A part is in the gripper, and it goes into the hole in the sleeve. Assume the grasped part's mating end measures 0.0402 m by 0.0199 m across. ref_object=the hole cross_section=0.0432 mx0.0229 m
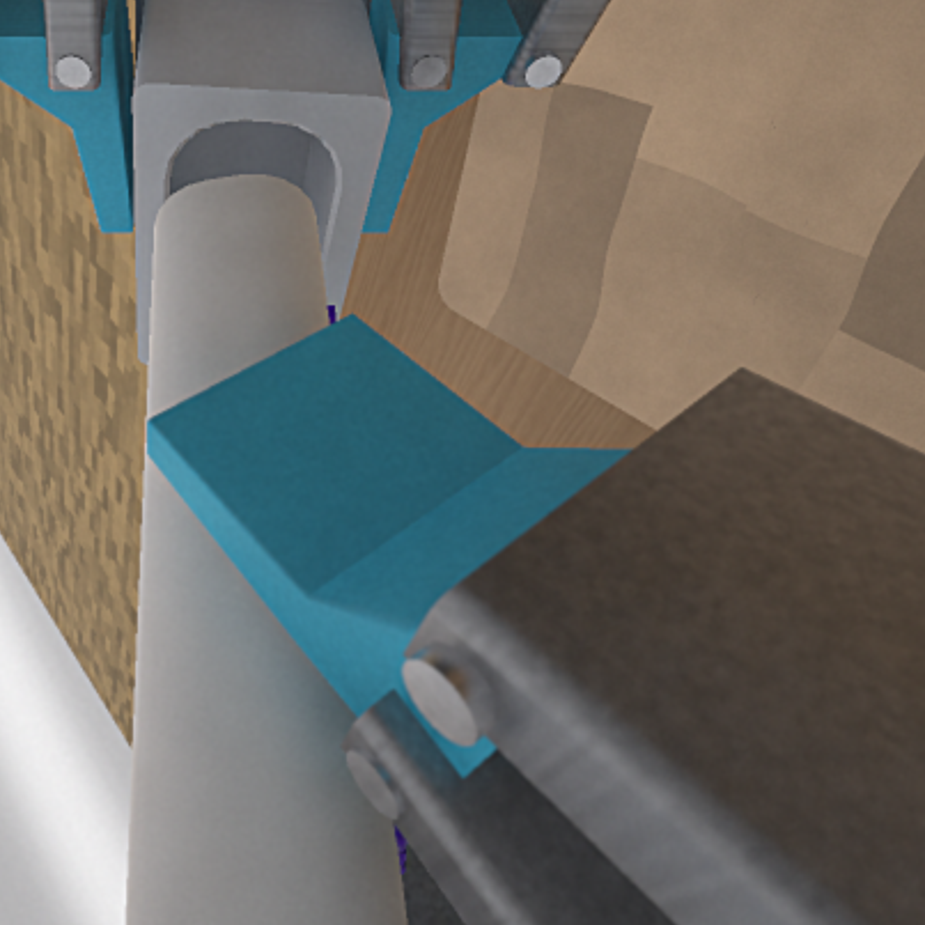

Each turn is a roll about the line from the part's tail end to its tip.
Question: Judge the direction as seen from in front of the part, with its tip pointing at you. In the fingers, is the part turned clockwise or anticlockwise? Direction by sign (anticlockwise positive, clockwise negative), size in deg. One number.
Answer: -14
